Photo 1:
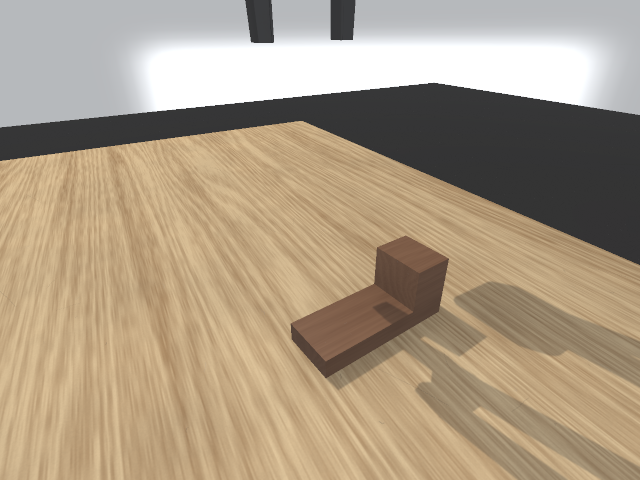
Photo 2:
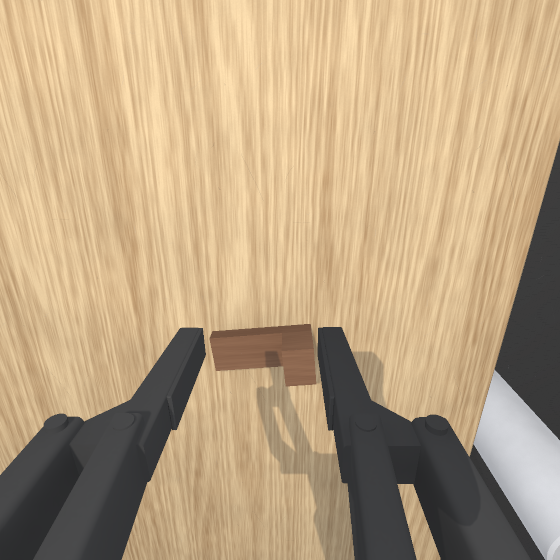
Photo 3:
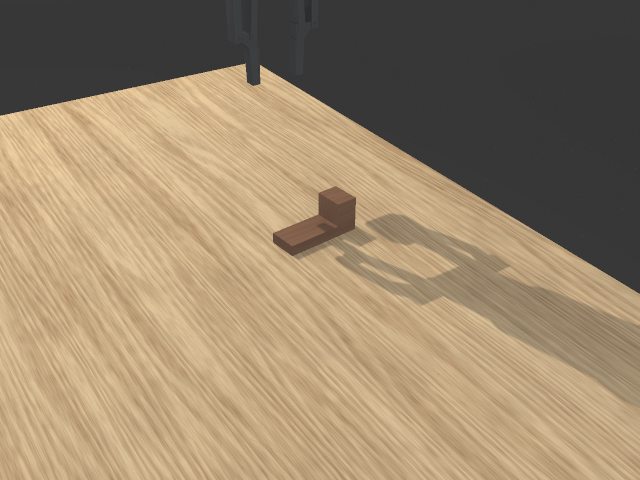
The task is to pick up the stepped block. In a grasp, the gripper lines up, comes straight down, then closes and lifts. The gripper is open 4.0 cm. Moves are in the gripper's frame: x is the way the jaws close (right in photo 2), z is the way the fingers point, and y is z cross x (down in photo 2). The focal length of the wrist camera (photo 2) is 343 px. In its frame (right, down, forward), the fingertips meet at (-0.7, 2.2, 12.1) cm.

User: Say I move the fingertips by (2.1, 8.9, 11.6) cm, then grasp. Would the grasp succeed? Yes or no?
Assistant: Yes

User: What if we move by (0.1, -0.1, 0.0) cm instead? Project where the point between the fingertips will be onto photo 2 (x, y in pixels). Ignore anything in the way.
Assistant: (262, 339)

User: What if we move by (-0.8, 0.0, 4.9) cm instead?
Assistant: (252, 287)
